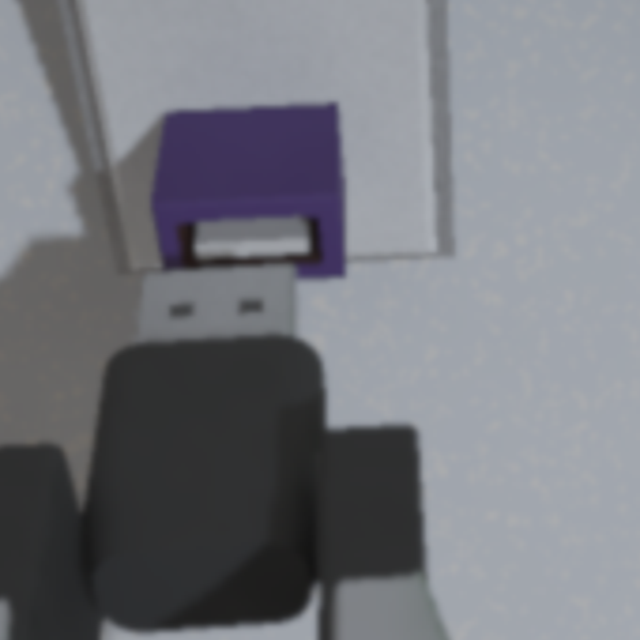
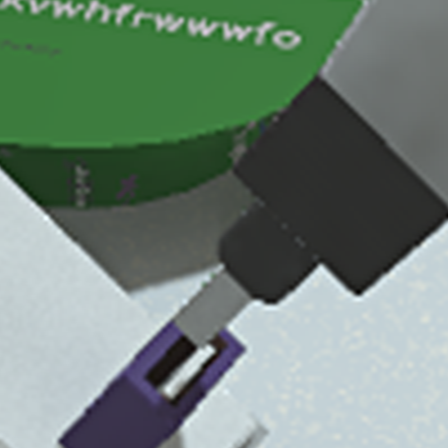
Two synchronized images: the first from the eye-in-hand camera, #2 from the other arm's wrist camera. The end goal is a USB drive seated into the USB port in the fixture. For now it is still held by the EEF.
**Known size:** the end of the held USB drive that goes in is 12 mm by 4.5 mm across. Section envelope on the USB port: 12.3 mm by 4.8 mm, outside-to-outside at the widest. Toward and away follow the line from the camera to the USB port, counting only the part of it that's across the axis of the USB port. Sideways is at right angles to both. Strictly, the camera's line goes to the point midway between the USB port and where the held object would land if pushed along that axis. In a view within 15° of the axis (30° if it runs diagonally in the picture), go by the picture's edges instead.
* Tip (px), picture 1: (222, 291)
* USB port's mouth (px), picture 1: (250, 244)
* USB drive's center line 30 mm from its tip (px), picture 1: (206, 547)
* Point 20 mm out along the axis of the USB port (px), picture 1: (240, 385)
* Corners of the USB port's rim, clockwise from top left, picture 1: (174, 223), (319, 216), (324, 264), (183, 271)
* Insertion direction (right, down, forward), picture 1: [-0.06, -0.70, 0.71]
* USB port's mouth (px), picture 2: (186, 360)
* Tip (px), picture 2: (212, 304)
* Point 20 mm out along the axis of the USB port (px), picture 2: (283, 267)
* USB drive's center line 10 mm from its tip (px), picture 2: (263, 253)
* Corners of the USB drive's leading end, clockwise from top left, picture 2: (224, 258), (255, 288), (200, 351), (168, 320)
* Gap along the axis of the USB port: 11 mm
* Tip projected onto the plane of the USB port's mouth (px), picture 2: (163, 352)
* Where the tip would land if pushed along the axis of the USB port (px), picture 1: (229, 219)
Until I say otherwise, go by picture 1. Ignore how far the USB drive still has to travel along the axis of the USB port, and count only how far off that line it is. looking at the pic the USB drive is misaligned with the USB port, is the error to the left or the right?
to the left
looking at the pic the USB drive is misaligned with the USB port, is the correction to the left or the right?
to the right
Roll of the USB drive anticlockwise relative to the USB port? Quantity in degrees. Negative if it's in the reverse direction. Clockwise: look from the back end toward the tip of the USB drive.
0.0
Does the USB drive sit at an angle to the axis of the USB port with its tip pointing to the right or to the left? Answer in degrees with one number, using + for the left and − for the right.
1.0
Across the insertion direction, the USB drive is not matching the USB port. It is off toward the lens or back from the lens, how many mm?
Toward the lens, 2 mm.
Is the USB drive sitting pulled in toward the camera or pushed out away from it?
Pulled in toward the camera, 2 mm.
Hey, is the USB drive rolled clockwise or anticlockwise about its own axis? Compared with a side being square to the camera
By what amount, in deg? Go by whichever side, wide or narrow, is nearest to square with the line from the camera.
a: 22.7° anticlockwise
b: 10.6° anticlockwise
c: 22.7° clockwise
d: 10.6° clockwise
b
